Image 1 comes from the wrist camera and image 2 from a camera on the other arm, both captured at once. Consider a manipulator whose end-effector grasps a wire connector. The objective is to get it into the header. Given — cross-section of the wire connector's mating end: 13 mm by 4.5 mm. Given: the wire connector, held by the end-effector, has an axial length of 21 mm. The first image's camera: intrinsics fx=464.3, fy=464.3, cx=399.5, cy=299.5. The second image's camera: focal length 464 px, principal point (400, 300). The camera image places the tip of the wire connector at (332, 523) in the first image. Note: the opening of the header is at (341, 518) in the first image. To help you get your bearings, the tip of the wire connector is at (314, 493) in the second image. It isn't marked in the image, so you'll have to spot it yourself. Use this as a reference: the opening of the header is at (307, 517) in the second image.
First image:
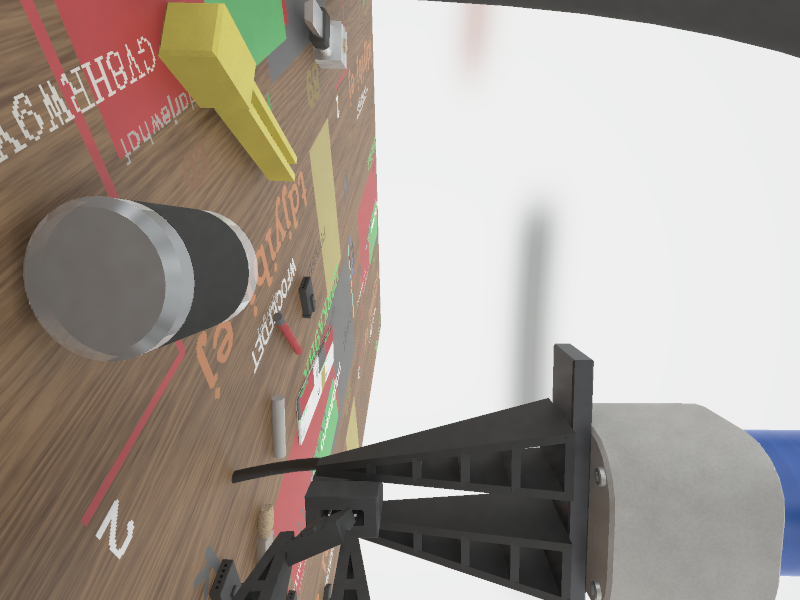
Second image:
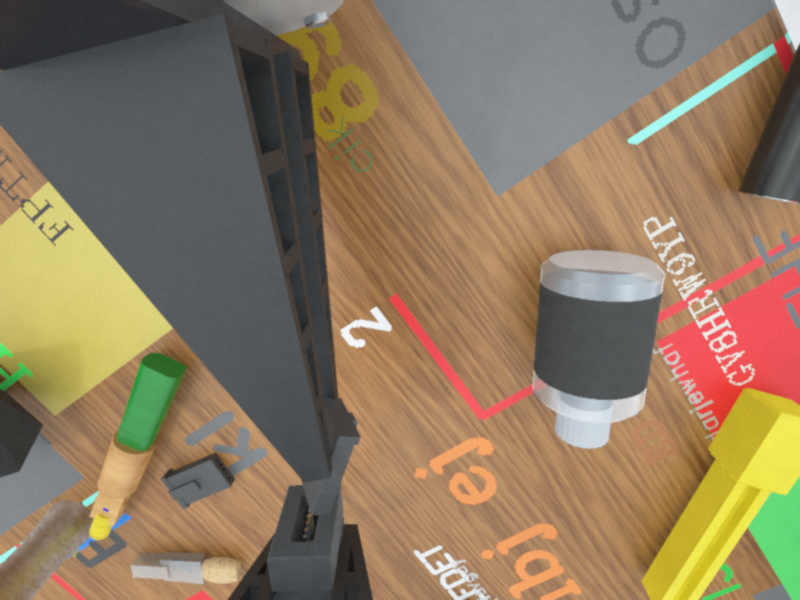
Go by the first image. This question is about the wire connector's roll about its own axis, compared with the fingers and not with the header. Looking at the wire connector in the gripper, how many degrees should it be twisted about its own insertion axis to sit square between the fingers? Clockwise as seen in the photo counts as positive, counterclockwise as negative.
22°
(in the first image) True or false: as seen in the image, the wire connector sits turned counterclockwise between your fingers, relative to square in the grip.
True
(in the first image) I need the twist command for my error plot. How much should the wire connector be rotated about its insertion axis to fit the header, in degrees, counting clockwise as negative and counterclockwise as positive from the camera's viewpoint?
-23°
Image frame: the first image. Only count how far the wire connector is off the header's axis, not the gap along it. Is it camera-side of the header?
Yes.
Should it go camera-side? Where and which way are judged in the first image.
No.
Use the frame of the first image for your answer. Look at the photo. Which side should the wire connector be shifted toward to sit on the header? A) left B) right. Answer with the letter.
B
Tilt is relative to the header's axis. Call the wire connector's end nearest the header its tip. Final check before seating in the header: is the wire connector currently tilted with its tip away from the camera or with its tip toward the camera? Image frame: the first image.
It is tilted with its tip 18° away from the camera.
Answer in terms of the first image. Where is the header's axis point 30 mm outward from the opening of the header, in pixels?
(321, 592)
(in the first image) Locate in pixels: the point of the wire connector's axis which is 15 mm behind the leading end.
(319, 537)
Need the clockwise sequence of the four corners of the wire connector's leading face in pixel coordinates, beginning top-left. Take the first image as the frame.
(309, 524), (350, 506), (356, 522), (314, 539)
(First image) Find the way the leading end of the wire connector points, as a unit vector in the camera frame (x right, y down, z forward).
[0.10, 0.22, 0.97]
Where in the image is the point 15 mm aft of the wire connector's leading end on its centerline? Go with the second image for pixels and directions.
(331, 440)
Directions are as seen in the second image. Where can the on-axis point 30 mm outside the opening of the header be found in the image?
(293, 406)
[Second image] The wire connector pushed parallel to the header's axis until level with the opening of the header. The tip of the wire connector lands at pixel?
(316, 511)
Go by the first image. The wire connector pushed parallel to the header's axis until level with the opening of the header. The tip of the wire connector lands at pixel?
(335, 512)
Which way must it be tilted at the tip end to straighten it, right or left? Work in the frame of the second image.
right
